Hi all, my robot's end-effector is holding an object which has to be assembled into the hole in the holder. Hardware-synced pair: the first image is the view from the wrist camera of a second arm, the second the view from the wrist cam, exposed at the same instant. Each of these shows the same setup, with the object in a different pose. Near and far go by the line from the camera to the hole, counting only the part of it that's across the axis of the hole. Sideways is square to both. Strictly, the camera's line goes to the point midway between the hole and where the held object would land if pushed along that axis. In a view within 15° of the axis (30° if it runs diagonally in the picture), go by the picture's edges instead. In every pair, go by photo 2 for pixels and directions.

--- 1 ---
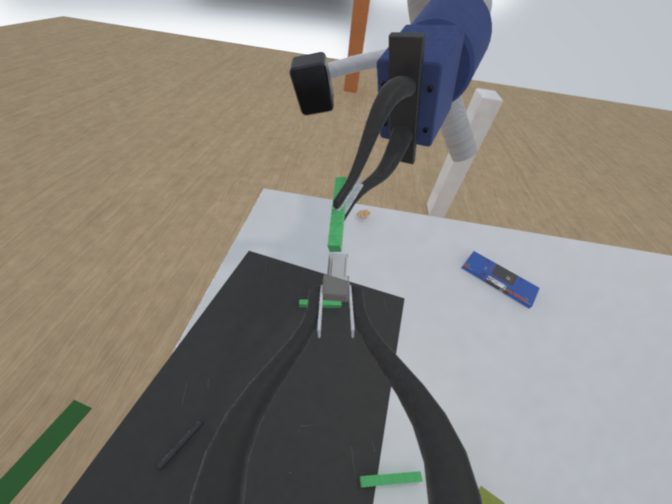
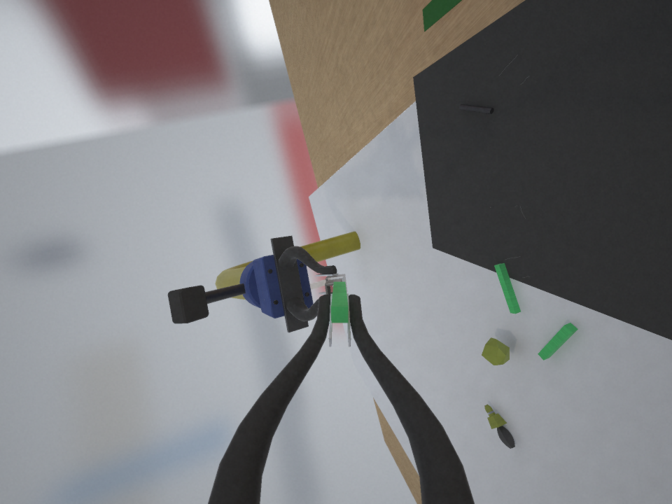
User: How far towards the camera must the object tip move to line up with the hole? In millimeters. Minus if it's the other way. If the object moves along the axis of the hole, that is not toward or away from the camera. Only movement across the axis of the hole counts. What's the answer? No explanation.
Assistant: -6
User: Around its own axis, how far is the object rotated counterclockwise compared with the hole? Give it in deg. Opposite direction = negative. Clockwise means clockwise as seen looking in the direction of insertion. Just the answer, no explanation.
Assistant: -7.4
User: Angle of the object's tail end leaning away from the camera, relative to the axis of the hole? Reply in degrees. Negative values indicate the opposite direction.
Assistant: -4.1

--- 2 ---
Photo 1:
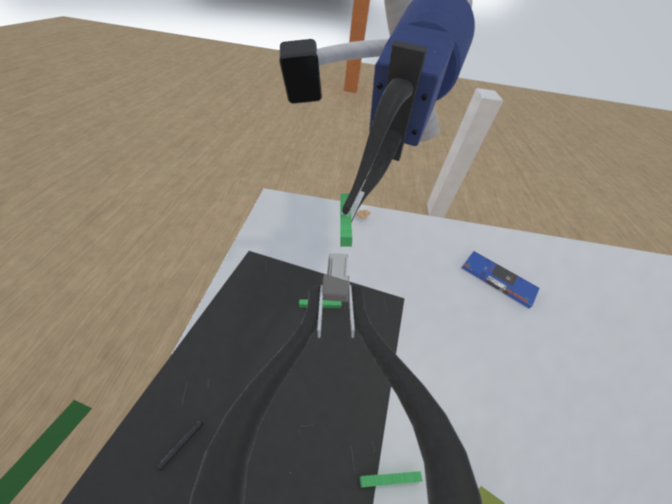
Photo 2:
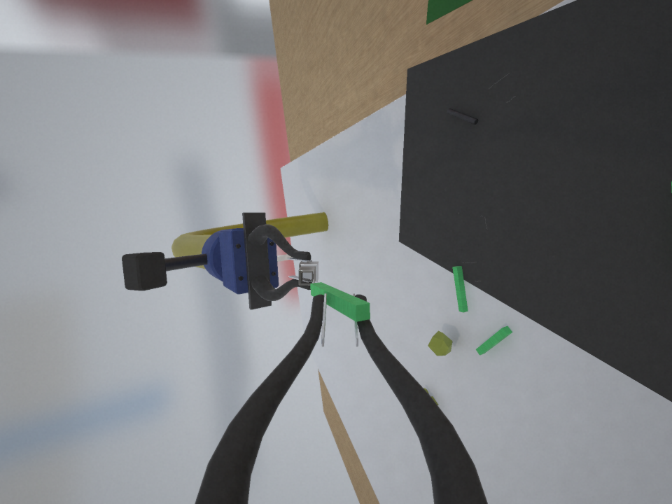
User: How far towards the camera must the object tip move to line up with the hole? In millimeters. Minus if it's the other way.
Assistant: 0
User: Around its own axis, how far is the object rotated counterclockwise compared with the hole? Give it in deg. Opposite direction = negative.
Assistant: 1.1
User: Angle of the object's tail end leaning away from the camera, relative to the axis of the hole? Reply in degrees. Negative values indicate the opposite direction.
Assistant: -14.7

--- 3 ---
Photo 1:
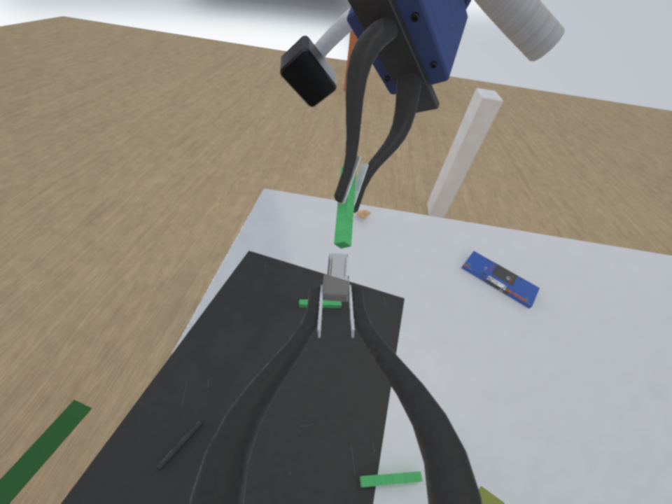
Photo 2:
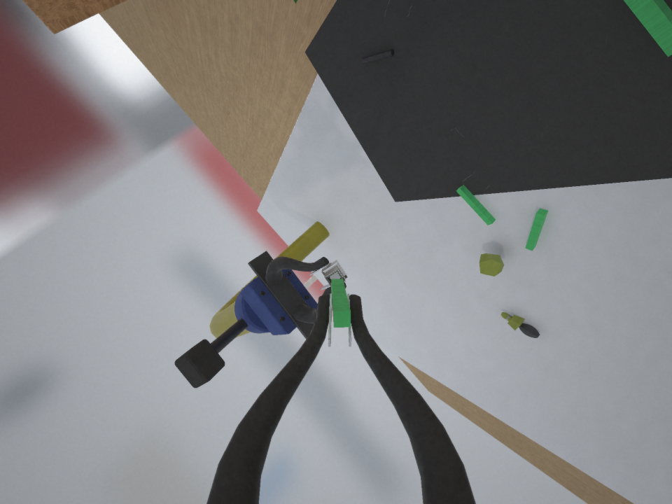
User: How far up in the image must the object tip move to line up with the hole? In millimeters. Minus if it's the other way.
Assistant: 1
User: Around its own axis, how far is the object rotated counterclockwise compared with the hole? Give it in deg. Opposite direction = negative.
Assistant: -32.8
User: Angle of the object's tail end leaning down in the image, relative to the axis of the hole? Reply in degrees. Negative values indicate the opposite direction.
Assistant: 0.0
